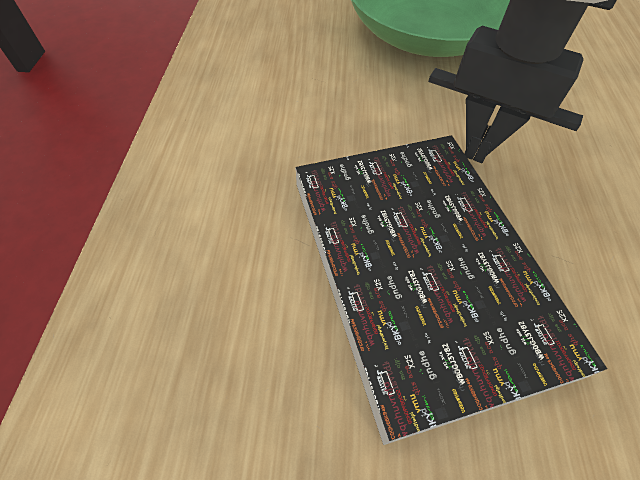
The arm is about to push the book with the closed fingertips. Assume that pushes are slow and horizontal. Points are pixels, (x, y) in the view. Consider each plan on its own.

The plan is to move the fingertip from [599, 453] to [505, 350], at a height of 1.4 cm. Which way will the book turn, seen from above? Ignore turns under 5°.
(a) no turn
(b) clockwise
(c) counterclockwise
a

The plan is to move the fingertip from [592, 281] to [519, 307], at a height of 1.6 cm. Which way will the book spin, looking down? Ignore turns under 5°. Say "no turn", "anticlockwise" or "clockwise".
clockwise

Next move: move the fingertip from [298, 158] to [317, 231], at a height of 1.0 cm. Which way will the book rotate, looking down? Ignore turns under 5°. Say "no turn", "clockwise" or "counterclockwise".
counterclockwise
